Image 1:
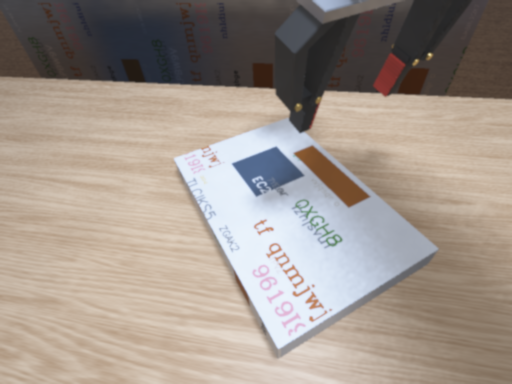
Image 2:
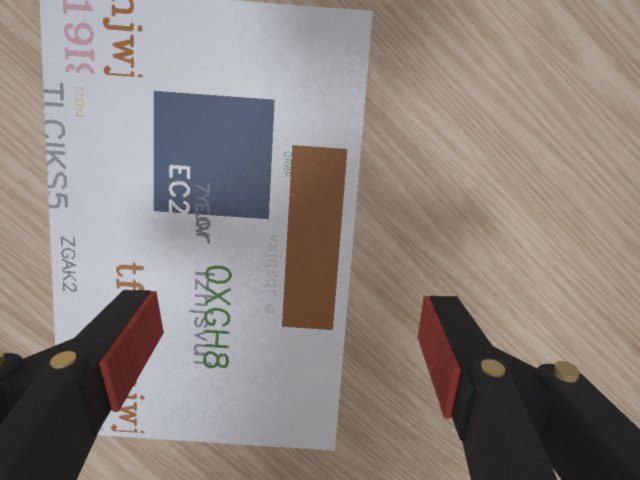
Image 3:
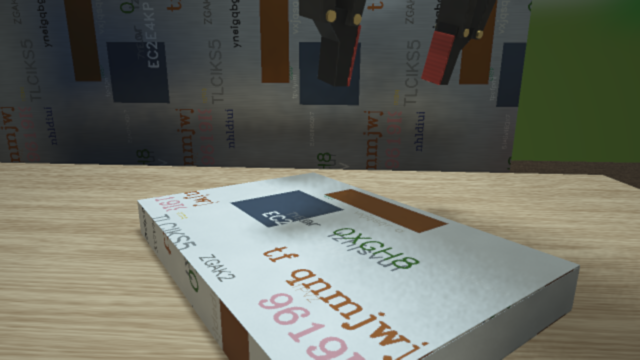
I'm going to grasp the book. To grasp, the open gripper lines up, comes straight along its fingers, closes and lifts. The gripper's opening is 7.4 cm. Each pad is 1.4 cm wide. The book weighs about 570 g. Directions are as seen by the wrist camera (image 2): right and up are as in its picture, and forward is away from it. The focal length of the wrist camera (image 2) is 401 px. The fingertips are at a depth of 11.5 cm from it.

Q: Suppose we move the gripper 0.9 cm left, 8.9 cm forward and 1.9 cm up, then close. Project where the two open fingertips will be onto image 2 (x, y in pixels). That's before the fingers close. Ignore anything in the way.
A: [212, 243] and [358, 246]

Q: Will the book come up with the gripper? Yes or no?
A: No

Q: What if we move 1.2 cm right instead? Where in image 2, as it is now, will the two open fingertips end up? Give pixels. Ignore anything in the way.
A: [202, 311] and [461, 317]

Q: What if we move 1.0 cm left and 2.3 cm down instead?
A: [127, 394] and [386, 399]

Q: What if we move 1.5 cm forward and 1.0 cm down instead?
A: [179, 335] and [408, 339]

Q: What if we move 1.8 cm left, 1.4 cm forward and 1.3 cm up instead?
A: [124, 264] and [354, 268]

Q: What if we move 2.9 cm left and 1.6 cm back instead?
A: [15, 323] and [317, 329]

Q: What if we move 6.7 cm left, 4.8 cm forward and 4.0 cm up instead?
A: [43, 190] and [226, 194]

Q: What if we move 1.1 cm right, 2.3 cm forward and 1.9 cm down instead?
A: [220, 356] and [436, 360]
